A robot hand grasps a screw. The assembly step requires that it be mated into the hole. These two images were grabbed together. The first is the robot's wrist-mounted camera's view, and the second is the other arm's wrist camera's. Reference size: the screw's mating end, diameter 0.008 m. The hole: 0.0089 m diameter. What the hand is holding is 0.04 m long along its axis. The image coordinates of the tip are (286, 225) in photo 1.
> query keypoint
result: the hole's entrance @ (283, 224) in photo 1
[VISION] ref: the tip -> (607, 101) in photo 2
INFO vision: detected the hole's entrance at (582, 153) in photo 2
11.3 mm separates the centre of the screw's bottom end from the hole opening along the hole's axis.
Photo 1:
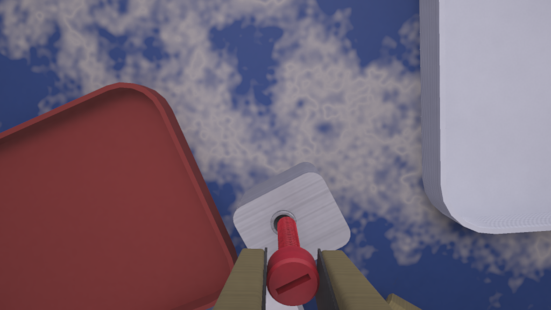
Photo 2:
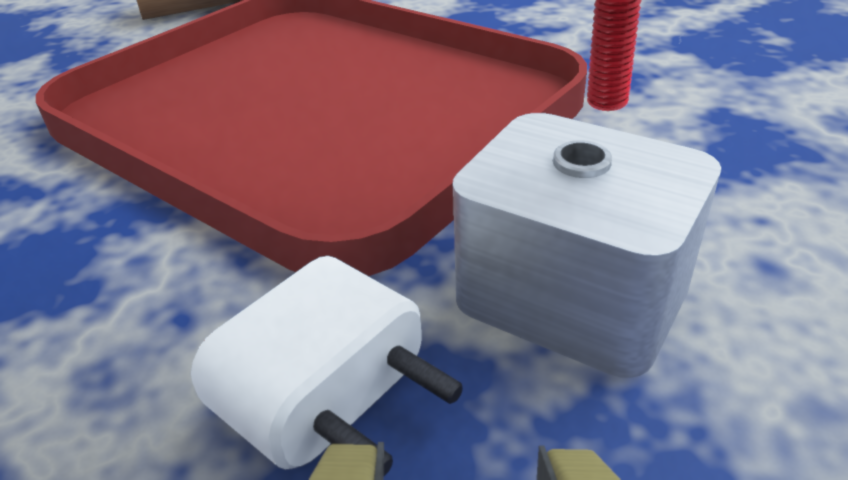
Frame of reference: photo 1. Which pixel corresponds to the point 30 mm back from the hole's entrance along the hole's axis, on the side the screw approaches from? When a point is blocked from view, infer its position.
(283, 253)
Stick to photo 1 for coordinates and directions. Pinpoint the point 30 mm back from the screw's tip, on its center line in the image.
(291, 265)
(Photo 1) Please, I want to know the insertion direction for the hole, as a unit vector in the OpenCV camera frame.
[0.02, -0.12, 0.99]
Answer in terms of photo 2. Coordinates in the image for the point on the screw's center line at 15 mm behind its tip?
(614, 27)
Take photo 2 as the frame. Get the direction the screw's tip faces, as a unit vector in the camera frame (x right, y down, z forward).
[0.09, 0.74, 0.67]
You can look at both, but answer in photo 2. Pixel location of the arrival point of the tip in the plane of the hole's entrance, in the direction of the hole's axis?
(600, 151)
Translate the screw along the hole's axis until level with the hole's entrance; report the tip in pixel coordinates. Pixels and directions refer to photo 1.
(286, 216)
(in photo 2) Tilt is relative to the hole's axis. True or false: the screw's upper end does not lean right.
true
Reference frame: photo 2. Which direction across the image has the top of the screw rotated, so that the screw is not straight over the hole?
Left
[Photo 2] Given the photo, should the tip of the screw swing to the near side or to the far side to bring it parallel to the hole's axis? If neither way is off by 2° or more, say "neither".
Near side
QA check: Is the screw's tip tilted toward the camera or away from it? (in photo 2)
The tip is tilted 4° away from the camera.
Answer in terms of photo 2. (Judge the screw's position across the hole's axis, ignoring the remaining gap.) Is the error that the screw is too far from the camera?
Yes
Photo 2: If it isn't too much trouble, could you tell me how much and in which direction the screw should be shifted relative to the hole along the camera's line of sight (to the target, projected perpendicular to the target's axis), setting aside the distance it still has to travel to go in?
1.5 mm toward the camera
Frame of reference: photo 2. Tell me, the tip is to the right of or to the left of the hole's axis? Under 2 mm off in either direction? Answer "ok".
Right
